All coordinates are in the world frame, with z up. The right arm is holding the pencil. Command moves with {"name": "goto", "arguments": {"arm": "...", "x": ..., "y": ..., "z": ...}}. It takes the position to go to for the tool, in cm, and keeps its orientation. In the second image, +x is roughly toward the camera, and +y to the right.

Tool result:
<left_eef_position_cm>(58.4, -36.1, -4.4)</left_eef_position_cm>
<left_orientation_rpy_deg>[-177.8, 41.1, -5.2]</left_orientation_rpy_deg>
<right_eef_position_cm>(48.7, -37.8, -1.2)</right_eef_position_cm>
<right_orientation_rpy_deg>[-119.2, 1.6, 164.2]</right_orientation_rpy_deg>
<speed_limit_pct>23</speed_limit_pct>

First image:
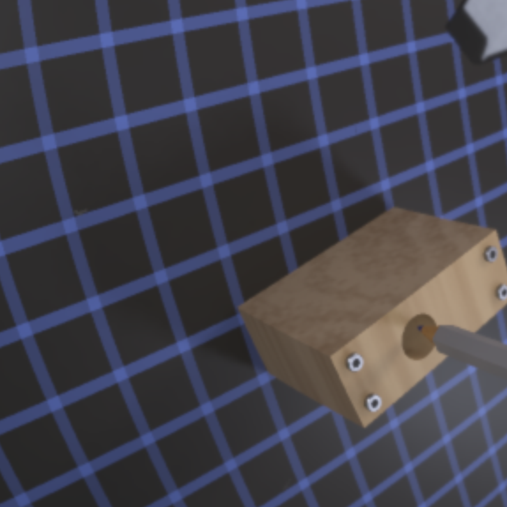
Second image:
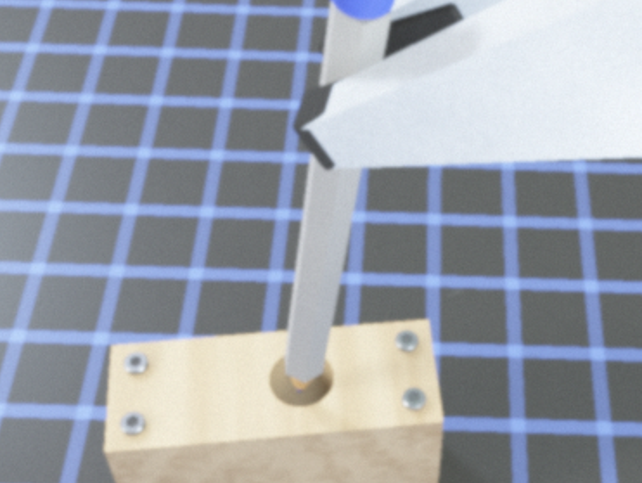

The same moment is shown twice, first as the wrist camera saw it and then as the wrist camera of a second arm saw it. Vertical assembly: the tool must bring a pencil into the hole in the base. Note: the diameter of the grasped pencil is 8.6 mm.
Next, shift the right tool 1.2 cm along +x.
{"name": "goto", "arguments": {"arm": "right", "x": 49.9, "y": -37.8, "z": -1.2}}
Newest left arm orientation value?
[-177.8, 41.1, -5.2]
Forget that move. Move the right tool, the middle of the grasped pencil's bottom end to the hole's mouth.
{"name": "goto", "arguments": {"arm": "right", "x": 48.4, "y": -37.7, "z": -1.2}}
